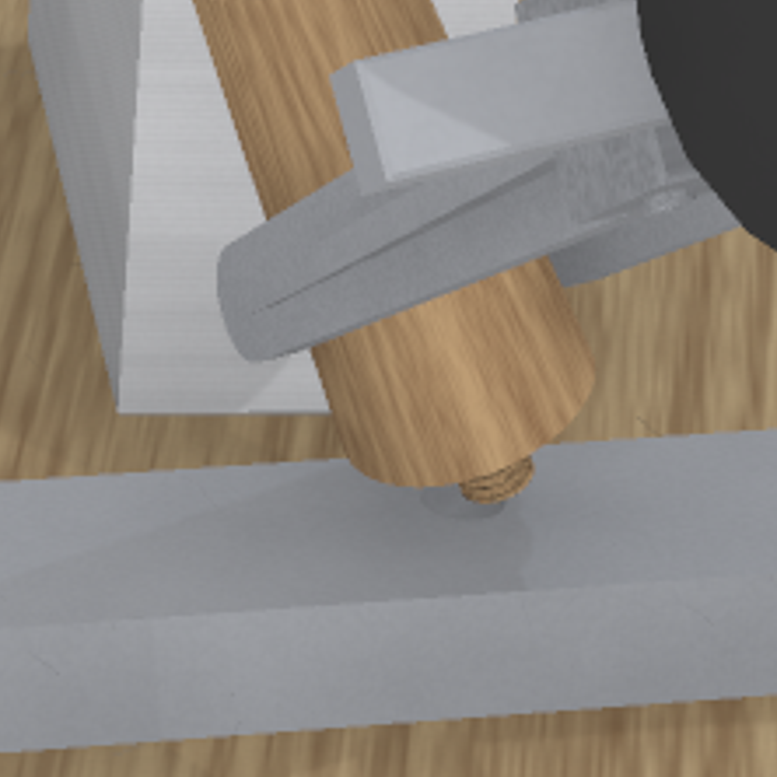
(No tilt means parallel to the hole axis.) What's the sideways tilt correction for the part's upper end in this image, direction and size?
Right, 22°
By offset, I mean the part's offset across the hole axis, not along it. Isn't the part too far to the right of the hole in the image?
Yes
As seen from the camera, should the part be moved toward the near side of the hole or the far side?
near
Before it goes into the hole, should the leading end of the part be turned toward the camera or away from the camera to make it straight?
toward
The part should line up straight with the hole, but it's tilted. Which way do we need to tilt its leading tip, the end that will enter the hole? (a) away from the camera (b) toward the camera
b
